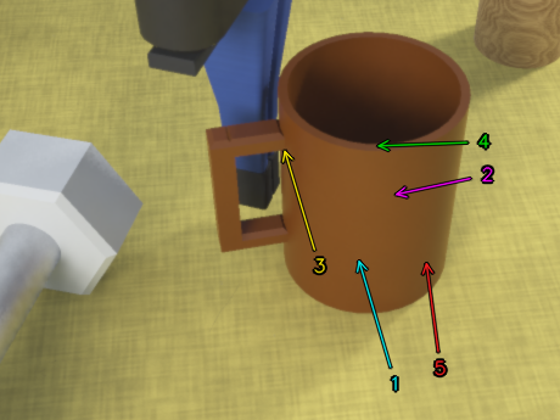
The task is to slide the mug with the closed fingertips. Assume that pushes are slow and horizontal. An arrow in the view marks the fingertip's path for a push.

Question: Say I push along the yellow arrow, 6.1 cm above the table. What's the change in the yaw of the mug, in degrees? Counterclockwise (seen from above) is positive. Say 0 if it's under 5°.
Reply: -31
